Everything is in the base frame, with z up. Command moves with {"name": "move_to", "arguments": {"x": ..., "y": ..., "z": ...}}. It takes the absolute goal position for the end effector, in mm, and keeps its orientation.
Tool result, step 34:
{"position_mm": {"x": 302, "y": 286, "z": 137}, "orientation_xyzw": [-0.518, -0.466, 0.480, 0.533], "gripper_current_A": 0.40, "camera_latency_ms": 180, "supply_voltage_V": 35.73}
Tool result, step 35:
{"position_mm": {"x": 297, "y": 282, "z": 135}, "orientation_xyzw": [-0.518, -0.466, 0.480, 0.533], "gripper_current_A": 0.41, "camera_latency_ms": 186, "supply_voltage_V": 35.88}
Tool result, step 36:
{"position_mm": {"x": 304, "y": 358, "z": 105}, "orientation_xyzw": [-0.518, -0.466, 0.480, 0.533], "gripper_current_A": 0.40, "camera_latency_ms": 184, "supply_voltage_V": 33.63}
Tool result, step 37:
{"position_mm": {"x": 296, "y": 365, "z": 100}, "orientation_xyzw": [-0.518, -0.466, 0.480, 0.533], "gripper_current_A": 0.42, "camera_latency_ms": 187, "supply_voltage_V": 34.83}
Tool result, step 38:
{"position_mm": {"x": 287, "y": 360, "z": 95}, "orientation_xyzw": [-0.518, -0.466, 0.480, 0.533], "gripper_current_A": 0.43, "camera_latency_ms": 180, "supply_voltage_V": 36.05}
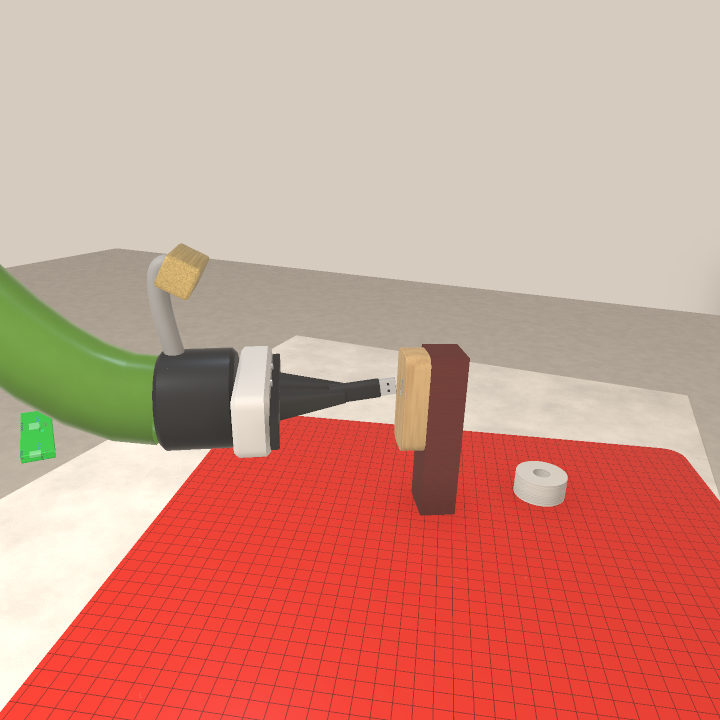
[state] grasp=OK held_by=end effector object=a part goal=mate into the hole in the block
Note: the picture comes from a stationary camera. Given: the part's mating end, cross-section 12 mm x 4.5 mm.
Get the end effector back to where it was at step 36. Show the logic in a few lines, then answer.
Now at {"x": 287, "y": 360, "z": 95}
Move by {"x": 17, "y": -2, "z": 10}
x: 287 + 17 = 304
y: 360 - 2 = 358
z: 95 + 10 = 105
Answer: {"name": "move_to", "arguments": {"x": 304, "y": 358, "z": 105}}
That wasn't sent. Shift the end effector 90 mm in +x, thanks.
{"name": "move_to", "arguments": {"x": 377, "y": 360, "z": 95}}
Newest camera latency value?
180 ms
